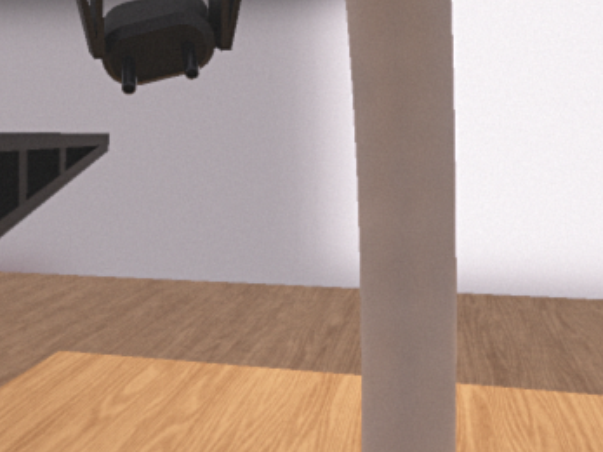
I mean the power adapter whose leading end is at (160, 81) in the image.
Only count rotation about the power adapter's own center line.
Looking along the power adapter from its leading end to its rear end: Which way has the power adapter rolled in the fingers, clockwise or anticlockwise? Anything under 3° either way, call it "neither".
Anticlockwise
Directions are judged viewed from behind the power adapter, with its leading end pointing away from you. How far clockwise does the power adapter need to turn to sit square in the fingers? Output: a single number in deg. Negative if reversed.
-16
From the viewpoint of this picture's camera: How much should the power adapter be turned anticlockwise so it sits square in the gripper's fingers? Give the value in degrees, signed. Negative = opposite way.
-16
